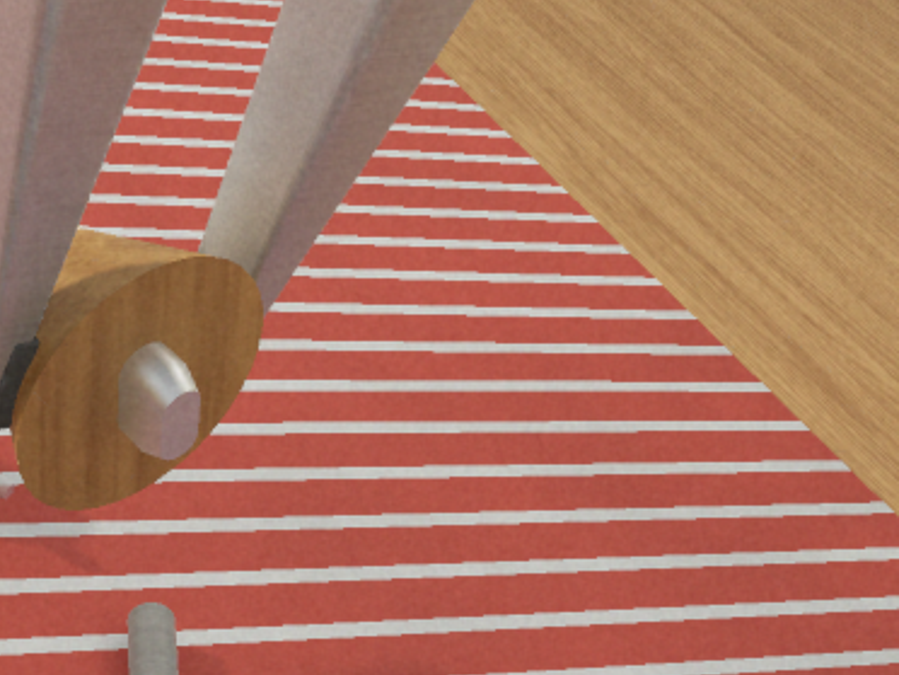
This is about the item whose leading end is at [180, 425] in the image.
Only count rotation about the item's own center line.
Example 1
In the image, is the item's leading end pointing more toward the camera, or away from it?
toward

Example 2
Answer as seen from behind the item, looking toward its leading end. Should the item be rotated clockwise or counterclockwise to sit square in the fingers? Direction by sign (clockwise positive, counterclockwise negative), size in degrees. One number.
-20

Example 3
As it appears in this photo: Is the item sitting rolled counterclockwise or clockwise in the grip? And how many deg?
counterclockwise, 20°
